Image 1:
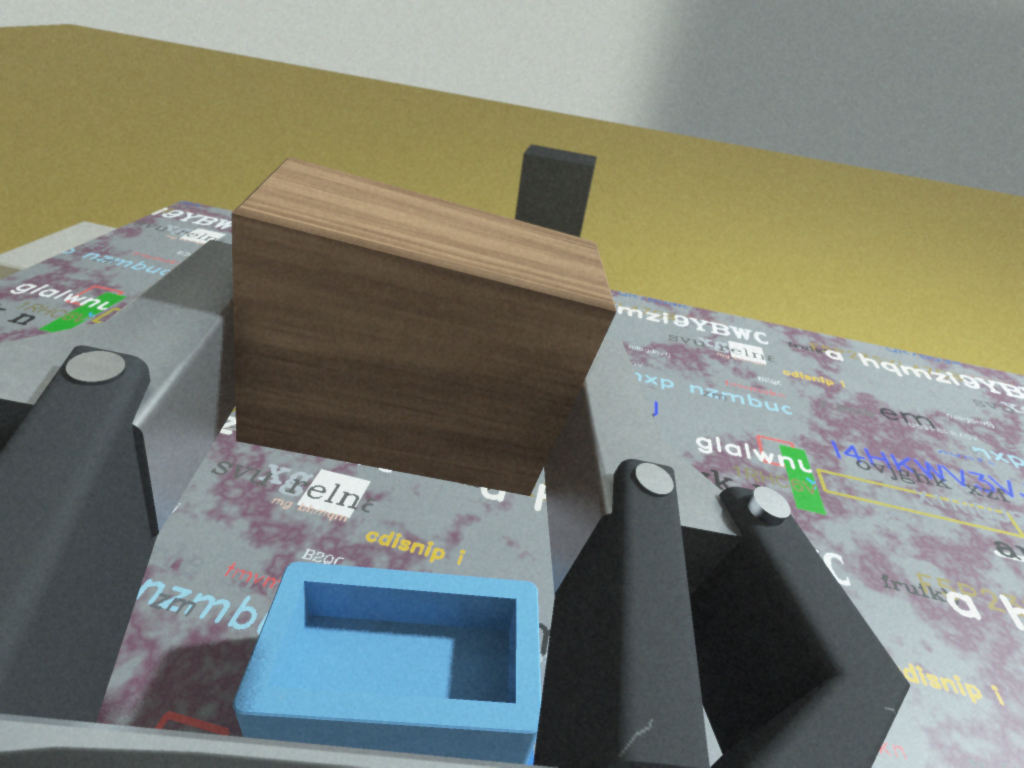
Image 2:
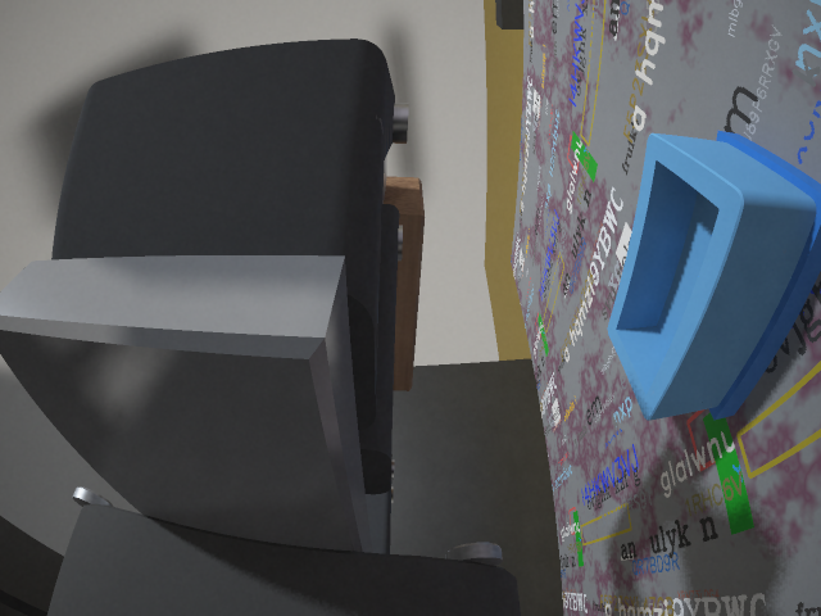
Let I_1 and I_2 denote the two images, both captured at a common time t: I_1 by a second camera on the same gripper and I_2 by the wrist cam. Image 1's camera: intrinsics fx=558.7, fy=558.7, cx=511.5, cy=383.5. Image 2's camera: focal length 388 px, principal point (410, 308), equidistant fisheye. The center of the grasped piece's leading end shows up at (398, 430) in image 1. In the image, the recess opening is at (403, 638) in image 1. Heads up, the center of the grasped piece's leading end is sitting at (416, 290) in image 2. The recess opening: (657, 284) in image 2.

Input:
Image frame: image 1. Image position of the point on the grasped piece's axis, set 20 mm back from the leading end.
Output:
(419, 338)

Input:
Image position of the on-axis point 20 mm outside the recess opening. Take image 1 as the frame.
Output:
(404, 586)

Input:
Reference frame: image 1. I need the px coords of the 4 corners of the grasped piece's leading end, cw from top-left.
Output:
(280, 369), (522, 420), (525, 495), (242, 442)

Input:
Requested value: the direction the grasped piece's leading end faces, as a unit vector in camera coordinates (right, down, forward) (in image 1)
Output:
[-0.28, 0.75, 0.59]

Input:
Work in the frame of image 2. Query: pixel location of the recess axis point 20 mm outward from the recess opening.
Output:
(582, 288)

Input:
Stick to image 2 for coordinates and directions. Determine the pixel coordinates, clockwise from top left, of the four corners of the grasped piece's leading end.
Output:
(421, 181), (424, 217), (411, 387), (411, 336)

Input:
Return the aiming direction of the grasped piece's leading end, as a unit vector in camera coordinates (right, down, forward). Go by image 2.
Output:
[1.00, 0.03, 0.04]

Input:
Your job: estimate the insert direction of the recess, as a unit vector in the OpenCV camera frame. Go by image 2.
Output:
[0.99, -0.06, -0.09]

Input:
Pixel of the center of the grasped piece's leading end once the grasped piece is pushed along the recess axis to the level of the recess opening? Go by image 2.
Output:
(644, 277)

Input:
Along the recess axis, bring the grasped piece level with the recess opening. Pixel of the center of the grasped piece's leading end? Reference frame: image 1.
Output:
(396, 611)

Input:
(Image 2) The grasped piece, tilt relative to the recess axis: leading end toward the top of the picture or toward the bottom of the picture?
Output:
Down

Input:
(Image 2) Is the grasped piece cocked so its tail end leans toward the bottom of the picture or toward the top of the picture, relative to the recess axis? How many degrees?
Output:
6 deg up

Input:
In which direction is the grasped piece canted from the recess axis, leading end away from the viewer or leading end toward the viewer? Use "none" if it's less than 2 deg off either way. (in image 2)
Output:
Away

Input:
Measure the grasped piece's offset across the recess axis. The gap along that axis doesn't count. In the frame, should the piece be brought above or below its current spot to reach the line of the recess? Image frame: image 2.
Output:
Below

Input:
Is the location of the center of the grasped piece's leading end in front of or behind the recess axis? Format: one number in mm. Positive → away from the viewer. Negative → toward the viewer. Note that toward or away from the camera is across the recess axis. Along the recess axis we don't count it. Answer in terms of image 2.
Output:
+6.6

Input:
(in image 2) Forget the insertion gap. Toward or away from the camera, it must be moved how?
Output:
Toward the camera

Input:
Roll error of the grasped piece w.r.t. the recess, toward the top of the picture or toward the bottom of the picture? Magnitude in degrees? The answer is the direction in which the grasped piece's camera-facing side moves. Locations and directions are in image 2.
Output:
1 deg up

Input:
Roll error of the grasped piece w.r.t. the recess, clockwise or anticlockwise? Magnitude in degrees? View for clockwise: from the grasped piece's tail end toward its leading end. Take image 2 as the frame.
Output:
1 deg anticlockwise

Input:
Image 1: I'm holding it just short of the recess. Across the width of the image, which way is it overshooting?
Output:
To the left.

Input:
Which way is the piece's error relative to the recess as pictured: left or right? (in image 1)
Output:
Left

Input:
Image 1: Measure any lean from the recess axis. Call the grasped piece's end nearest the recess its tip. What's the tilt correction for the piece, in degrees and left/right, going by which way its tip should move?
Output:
8° right

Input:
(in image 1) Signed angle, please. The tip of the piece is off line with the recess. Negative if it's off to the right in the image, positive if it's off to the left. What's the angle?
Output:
8°
